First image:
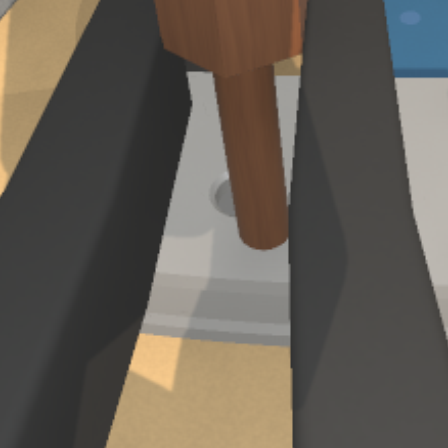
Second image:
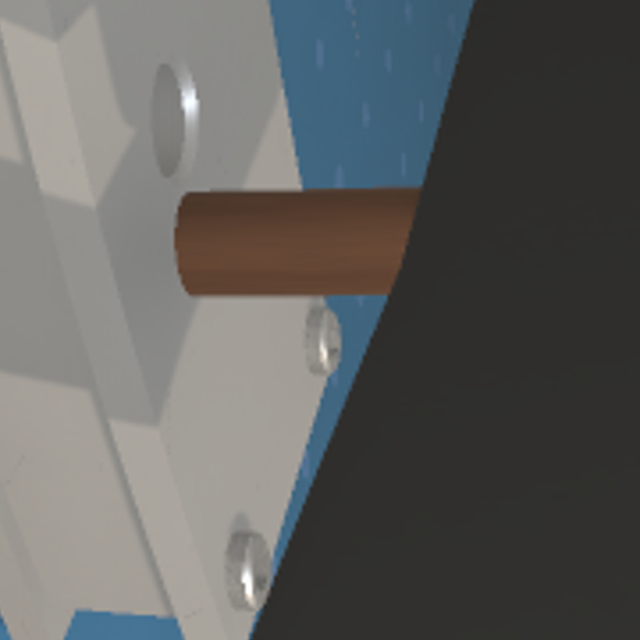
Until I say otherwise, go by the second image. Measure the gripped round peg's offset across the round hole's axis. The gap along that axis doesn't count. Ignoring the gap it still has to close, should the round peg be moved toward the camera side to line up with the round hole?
No

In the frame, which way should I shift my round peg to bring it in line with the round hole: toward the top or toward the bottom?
top

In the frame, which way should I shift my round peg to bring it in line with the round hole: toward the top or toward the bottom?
top
